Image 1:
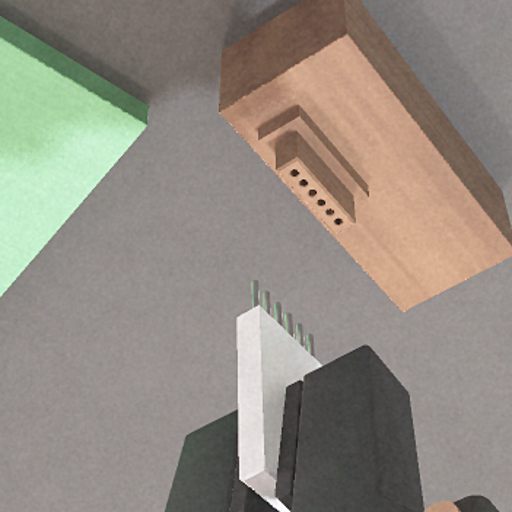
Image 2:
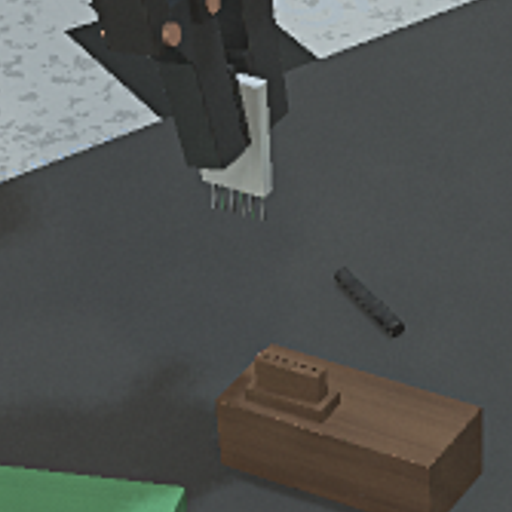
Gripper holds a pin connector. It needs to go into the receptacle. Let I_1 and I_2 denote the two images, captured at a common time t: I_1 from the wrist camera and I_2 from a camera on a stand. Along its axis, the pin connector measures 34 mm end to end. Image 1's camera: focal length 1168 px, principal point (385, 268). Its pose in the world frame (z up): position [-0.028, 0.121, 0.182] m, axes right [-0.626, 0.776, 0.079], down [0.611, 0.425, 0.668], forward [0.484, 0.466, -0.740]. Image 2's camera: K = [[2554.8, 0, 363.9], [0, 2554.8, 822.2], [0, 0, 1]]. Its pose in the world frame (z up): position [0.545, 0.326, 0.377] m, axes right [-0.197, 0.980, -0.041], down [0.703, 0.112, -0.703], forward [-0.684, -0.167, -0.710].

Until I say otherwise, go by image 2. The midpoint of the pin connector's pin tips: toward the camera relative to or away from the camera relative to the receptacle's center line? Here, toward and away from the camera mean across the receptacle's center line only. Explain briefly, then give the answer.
Image 2: leading end at (238, 213), receptacle at (289, 362)
Image 1: leading end at (283, 310), receptacle at (316, 198)
Let g be the gap along the axis, d the offset away from image 2's camera, and s the offset to the right in image 2
s ≈ -8.9 mm
In image 2 it looks 33.6 mm out along the axis: 0.82 g + 0.57 d + 0.01 s = 33.6
In image 1 it looks 15.0 mm out along the axis: 0.62 g - 0.72 d + 0.31 s = 15.0
Solving: g = 36.4 mm, d = 6.7 mm
So: Away

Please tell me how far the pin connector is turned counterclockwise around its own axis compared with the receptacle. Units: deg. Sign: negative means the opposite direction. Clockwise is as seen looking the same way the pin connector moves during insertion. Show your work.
Across its leading end, its midline runs from (213, 206) to (264, 220)
Matched to the receptacle, that would run from (213, 206) to (264, 220)
So it's rolled about 0°
So: 0

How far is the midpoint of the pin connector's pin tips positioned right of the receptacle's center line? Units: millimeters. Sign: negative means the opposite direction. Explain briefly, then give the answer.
Leading end at (238, 213), receptacle at (289, 362)
Gap along the axis ≈ 36.3 mm
Pushed straight in, it lands at (250, 348)
Its miss has a component of 38.1 px left
Scale that way ≈ 4.27 px/mm
Offset = 38.1 / 4.27 = 8.9 mm
So: -8.9
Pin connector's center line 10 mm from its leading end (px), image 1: (286, 362)
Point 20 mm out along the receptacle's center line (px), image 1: (321, 279)
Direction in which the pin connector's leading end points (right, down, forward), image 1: [-0.10, -0.65, 0.75]
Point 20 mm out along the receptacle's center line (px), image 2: (284, 289)
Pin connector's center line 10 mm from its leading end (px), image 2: (236, 173)
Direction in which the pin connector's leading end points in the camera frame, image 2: [0.03, 0.72, 0.69]
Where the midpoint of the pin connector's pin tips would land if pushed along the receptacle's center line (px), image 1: (279, 152)
